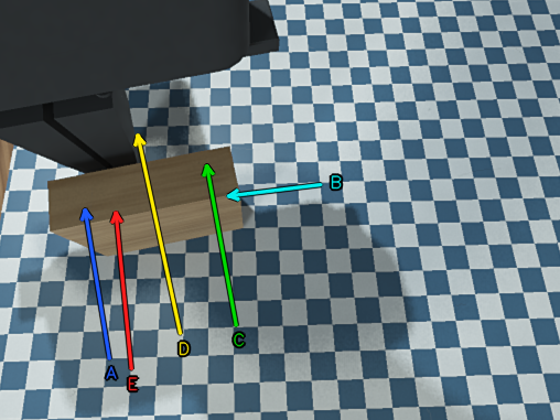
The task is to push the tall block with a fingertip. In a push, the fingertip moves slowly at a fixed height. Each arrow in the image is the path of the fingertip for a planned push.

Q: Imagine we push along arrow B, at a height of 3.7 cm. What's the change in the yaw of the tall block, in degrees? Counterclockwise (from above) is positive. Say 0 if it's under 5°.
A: 0
